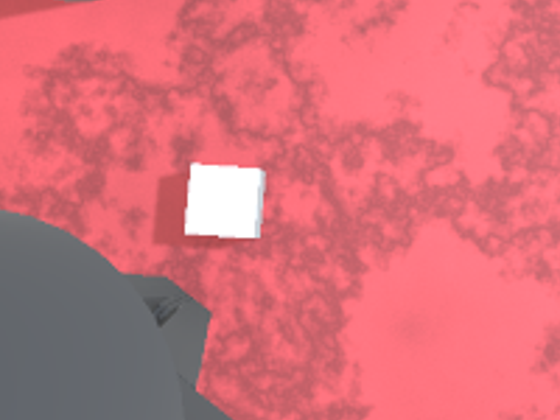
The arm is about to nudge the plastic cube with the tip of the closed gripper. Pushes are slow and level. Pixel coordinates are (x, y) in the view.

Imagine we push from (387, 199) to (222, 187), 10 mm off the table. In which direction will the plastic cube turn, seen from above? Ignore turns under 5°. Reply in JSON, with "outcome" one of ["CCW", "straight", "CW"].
{"outcome": "CCW"}
